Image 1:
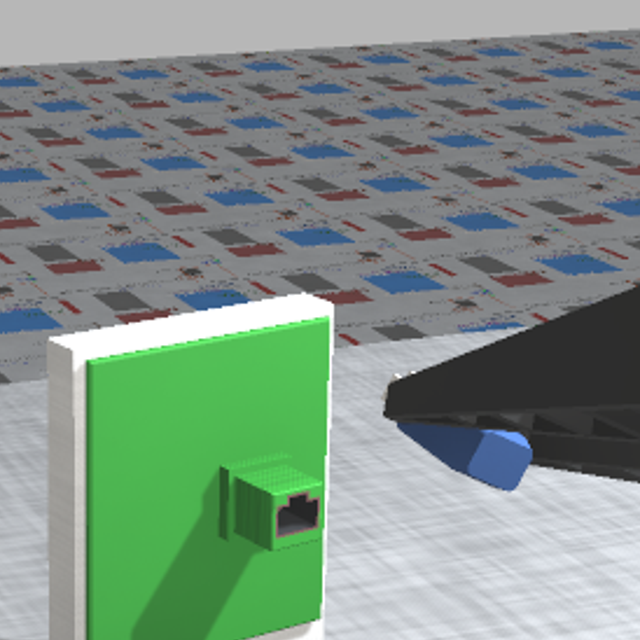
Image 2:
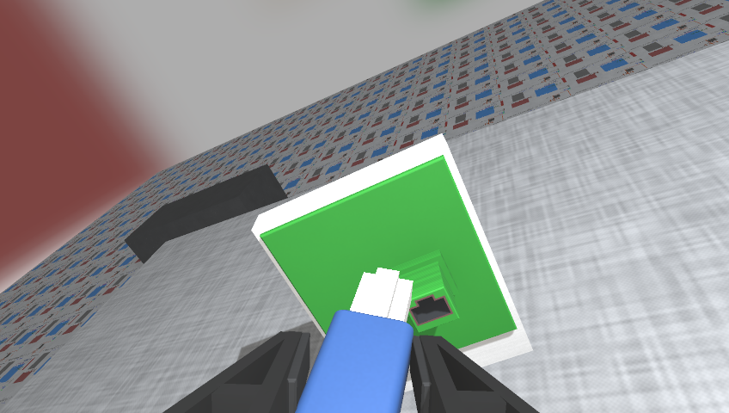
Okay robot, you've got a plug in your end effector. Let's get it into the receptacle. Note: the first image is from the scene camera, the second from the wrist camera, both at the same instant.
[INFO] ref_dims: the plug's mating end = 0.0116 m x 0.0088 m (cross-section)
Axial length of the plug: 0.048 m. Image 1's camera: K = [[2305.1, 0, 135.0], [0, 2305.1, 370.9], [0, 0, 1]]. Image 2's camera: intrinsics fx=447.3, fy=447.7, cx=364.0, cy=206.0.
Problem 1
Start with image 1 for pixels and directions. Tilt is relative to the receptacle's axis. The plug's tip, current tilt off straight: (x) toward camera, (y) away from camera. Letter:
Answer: y
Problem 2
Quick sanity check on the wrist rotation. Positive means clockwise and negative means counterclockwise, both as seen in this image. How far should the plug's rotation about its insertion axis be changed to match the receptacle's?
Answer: -27°
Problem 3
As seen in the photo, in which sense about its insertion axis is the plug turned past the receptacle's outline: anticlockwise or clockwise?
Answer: clockwise
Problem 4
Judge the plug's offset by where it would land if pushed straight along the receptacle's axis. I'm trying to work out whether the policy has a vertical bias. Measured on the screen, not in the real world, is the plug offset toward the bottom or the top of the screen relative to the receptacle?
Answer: Top
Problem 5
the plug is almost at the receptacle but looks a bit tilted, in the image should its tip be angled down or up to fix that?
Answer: its tip should be angled down.
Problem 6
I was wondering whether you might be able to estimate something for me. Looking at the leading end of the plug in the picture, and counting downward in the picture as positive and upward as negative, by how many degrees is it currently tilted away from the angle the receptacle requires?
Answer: -8°
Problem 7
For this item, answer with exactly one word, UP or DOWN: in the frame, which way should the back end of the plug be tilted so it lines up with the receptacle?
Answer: UP
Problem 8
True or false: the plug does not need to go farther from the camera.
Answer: False
